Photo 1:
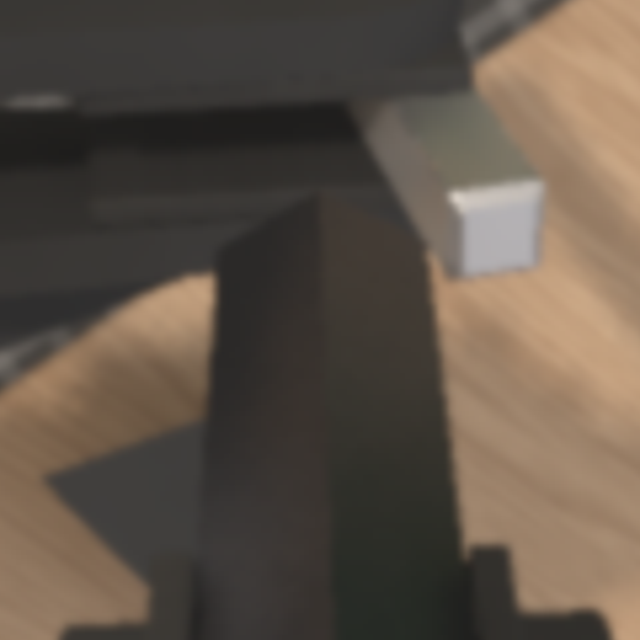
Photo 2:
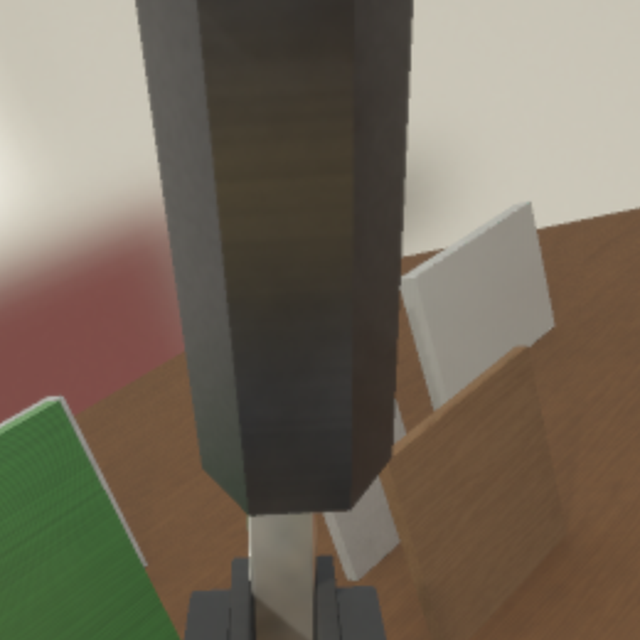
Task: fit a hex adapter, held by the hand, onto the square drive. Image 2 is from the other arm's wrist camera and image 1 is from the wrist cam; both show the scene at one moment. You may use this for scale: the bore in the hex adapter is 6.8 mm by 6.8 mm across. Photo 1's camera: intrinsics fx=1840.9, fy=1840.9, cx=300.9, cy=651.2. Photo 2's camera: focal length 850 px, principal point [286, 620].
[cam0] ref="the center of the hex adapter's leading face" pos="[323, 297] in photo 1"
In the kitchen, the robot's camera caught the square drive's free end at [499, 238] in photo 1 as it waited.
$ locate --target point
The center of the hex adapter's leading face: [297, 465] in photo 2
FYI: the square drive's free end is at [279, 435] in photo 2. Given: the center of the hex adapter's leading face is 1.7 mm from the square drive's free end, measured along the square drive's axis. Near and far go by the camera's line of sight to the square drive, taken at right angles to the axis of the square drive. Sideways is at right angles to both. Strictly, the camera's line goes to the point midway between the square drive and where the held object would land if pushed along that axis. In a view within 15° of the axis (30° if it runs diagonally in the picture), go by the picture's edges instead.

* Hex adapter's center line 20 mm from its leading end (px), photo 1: [328, 484]
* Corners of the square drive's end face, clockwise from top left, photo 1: [460, 206], [541, 194], [536, 268], [458, 280]
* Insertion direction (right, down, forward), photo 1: [-0.23, -0.65, 0.72]
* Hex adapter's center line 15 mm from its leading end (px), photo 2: [287, 274]
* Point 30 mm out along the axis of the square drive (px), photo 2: [269, 36]
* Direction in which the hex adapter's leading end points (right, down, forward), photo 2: [0.05, 0.71, 0.70]
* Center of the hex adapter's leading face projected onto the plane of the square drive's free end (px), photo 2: [297, 485]
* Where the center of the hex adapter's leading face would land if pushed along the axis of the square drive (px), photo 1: [316, 284]
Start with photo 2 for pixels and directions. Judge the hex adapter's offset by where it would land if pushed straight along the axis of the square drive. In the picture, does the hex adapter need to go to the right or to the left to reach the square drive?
It needs to go to the left.
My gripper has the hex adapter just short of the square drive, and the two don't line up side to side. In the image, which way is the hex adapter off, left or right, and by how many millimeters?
Right, 1.4 mm
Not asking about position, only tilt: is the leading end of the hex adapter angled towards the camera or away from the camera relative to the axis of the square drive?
Away
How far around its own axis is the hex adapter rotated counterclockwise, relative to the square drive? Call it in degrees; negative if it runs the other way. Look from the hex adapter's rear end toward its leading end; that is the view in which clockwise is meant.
0
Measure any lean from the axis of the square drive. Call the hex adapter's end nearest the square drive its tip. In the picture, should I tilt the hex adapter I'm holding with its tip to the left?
Yes
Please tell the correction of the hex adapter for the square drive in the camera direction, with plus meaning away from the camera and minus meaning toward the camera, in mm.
+11.9 mm
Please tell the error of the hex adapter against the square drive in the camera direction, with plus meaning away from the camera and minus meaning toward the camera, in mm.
-11.9 mm
